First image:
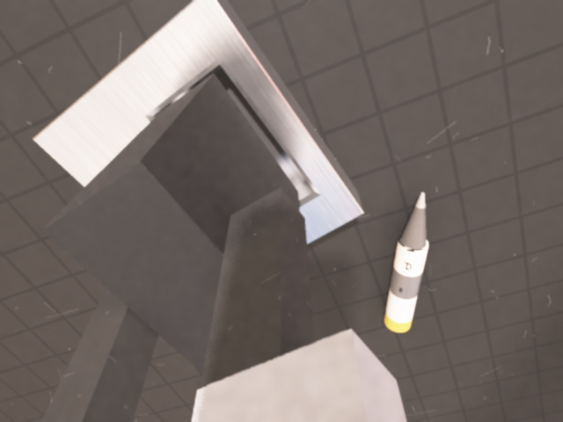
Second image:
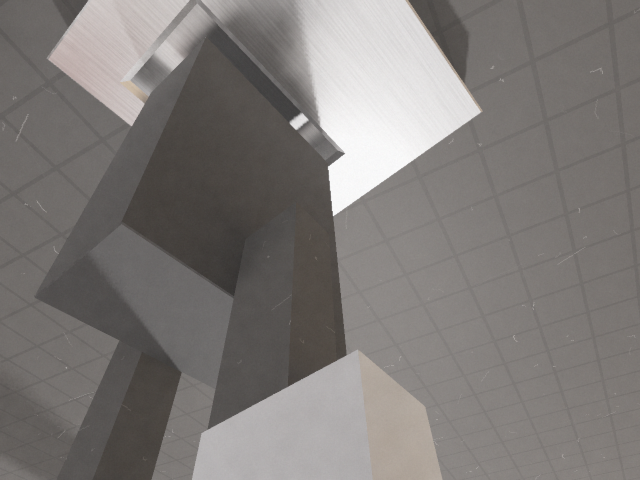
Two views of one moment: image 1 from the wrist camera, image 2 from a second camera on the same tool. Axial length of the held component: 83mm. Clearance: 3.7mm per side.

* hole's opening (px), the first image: (237, 157)
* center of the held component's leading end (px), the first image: (232, 153)
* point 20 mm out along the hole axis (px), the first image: (231, 180)
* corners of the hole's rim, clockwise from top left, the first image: (151, 117), (218, 65), (314, 193), (252, 230)
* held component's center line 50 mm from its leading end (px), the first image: (212, 217)
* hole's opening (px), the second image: (239, 120)
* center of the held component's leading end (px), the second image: (245, 129)
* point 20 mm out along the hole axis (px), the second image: (232, 149)
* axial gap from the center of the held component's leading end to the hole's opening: 2.5 mm
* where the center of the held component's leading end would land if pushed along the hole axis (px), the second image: (245, 126)
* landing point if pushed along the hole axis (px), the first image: (233, 151)
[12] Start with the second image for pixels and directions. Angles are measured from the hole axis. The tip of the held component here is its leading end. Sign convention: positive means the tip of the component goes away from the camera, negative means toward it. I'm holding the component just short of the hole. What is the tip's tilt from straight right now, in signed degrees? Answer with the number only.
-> -2
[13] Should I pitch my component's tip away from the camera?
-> Yes.
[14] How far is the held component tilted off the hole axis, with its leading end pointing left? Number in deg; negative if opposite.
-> 1
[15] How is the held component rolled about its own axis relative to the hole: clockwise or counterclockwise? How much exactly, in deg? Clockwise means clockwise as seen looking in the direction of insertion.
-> clockwise, 1°
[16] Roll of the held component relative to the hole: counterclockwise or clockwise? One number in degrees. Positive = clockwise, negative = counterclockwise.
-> 1
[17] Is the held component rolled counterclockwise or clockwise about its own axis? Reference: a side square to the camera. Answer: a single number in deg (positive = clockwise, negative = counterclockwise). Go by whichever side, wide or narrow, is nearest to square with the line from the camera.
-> 35
